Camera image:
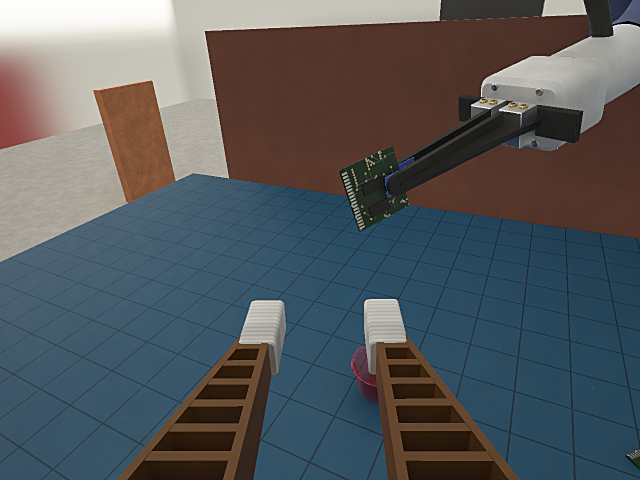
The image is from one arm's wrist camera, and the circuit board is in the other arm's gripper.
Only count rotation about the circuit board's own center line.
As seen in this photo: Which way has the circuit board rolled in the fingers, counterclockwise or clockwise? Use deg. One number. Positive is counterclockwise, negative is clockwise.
15
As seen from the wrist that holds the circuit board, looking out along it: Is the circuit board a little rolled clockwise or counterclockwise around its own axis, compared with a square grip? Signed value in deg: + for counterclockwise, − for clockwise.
-15
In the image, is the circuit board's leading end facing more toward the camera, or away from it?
Toward
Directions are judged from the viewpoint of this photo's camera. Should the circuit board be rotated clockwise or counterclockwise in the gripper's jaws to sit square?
Clockwise
